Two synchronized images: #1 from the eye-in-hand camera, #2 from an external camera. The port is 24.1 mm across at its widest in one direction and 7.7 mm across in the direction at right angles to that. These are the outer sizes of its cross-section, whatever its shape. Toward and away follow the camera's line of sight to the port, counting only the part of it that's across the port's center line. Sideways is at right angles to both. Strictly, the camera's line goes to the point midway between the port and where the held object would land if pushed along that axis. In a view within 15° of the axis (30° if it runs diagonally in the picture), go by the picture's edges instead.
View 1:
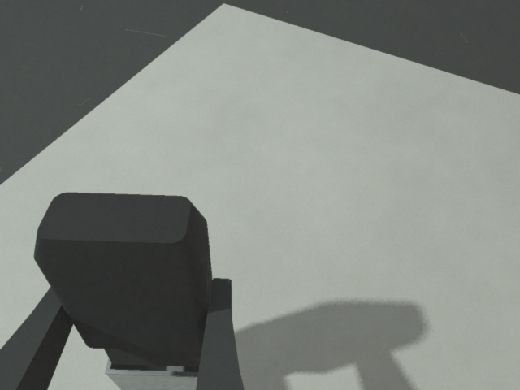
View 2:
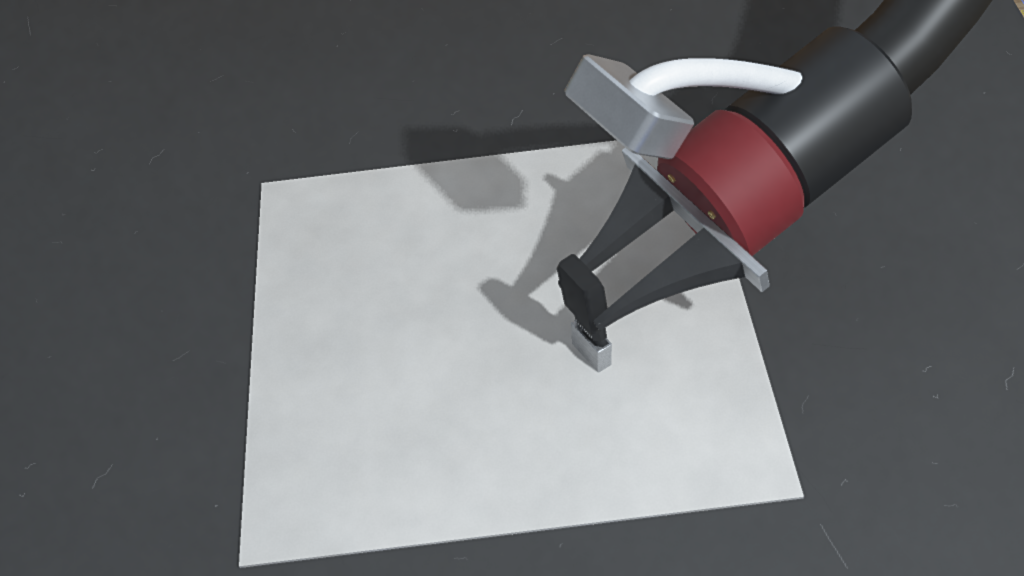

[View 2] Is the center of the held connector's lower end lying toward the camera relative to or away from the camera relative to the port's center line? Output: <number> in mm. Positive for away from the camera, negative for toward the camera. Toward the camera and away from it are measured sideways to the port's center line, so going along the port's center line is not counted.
1
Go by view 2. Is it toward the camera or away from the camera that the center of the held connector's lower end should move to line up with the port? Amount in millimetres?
toward, 1 mm
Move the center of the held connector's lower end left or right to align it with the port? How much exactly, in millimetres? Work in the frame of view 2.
right, 1 mm
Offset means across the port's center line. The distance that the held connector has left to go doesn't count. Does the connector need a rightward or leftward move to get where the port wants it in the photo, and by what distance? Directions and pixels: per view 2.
Rightward, 1 mm
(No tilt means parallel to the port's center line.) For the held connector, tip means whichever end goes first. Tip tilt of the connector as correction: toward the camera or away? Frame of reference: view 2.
As correction, the tip should be tilted 3° toward the camera.
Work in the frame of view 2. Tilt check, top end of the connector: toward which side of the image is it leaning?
Left
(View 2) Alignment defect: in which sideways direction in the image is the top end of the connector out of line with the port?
Left
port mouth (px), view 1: [157, 355]
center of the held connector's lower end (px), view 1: [161, 352]
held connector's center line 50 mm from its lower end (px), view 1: [122, 232]
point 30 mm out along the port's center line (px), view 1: [134, 311]
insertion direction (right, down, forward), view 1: [-0.01, 0.62, 0.79]
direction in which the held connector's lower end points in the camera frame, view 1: [-0.02, 0.70, 0.71]
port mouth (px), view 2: [591, 333]
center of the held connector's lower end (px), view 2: [589, 327]
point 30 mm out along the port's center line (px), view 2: [590, 300]
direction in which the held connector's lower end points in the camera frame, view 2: [0.16, 0.57, 0.81]
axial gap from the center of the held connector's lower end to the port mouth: 4 mm
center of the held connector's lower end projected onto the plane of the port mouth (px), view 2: [589, 331]
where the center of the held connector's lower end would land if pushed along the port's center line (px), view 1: [163, 356]
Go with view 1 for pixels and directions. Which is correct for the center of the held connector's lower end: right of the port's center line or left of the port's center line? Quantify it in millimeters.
right, 1 mm
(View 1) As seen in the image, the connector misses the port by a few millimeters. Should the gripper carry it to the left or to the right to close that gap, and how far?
To the left, 1 mm
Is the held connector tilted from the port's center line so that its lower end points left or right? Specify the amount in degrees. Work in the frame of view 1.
left, 4°
